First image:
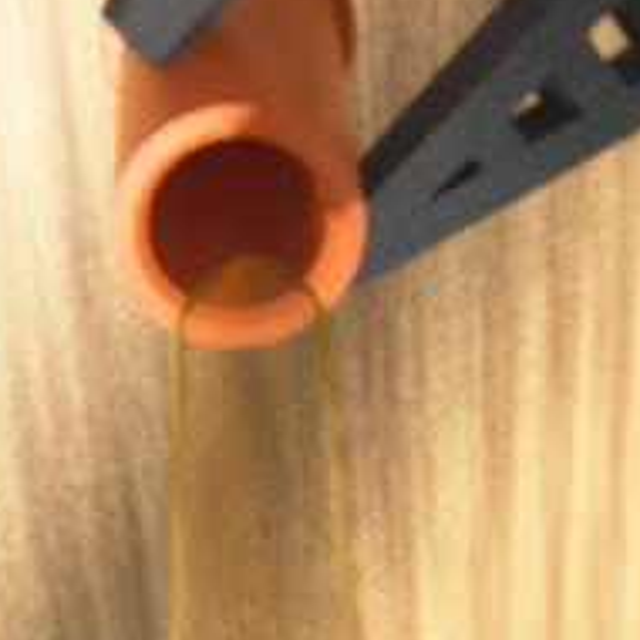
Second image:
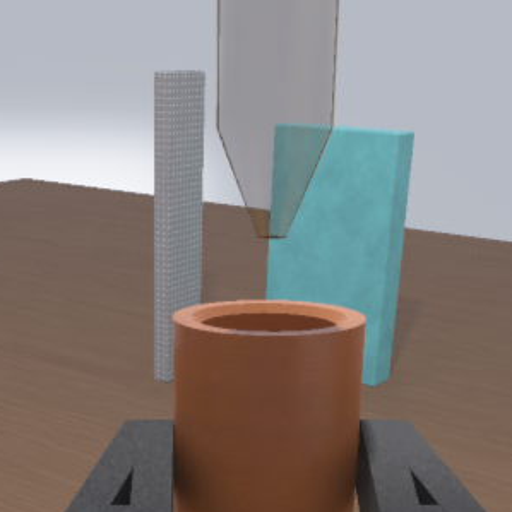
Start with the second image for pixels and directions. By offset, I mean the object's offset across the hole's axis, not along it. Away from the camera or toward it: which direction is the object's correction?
Away from the camera.
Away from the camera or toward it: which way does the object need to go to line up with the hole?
away
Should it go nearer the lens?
No
